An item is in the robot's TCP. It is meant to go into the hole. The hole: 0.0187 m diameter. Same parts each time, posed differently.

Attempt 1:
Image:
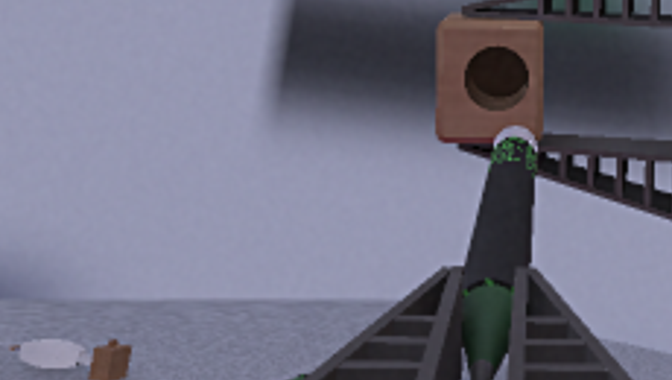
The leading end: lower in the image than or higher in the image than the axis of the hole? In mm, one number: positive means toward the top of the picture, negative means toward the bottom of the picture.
-15.7
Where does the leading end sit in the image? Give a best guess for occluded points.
[515, 146]
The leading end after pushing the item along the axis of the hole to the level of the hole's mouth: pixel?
[517, 134]

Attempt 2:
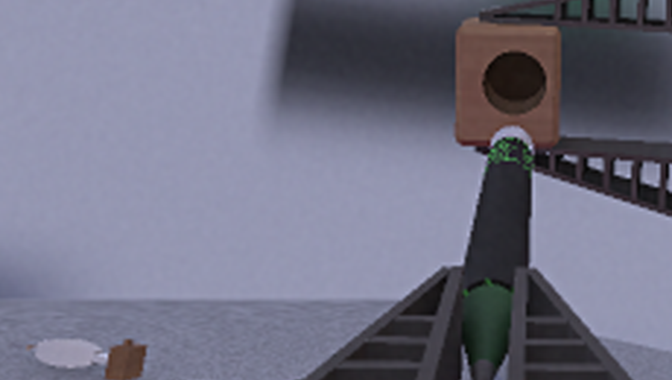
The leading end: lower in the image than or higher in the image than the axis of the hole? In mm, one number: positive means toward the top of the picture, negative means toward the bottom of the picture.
-13.6
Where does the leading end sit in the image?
[511, 146]
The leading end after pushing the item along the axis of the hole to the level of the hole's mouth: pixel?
[514, 129]

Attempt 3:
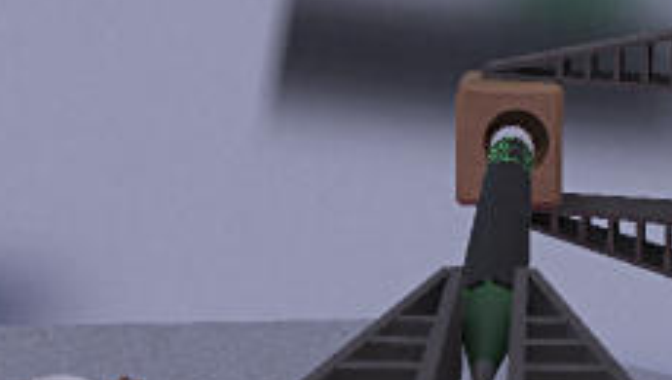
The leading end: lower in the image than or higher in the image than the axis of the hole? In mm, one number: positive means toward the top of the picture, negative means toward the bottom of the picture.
2.3
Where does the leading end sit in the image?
[511, 146]
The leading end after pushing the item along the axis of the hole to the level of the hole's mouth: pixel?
[513, 134]
